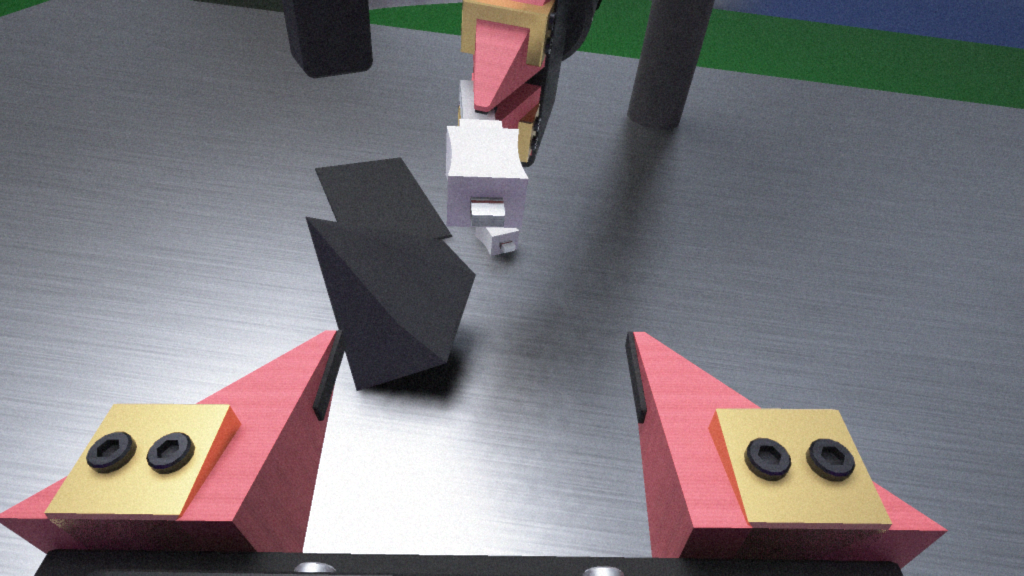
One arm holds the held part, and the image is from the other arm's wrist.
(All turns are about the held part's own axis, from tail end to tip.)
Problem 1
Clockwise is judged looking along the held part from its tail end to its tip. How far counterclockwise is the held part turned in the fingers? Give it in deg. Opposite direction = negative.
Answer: 0
